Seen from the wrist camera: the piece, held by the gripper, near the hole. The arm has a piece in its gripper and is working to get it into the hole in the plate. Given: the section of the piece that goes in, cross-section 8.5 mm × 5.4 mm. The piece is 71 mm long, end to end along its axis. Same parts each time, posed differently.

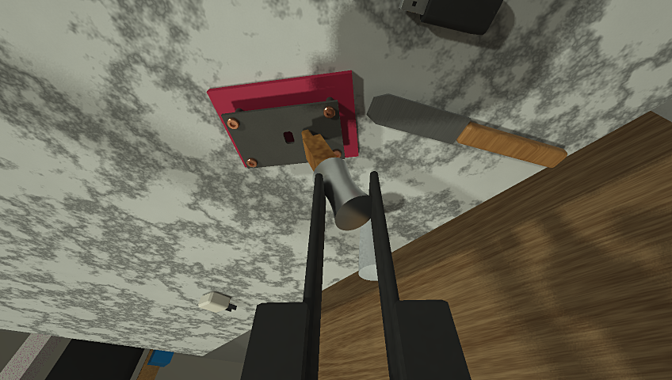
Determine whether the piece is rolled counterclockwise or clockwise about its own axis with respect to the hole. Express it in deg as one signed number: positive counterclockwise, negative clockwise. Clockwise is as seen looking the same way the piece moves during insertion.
-3

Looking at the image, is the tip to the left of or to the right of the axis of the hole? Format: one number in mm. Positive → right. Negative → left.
10

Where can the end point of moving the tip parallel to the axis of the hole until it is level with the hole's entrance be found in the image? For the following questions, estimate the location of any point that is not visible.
(306, 134)

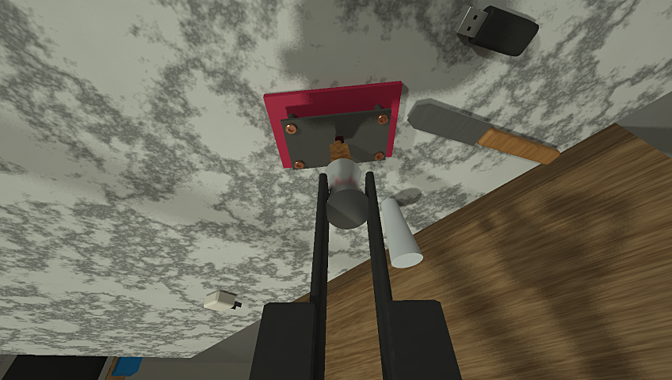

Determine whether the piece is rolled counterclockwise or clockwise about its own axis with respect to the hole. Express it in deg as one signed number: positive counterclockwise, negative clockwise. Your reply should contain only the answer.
0

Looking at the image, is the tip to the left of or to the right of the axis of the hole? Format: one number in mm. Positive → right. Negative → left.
-2

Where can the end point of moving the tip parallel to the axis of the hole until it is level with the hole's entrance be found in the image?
(336, 140)
